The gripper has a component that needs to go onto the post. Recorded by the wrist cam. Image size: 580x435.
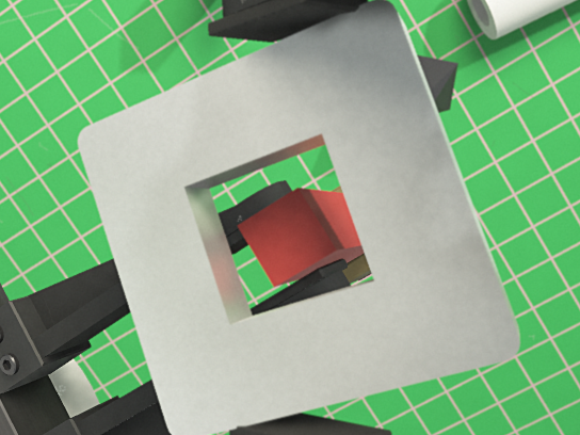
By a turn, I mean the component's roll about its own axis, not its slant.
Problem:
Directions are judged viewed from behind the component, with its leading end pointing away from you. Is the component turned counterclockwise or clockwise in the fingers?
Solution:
Counterclockwise
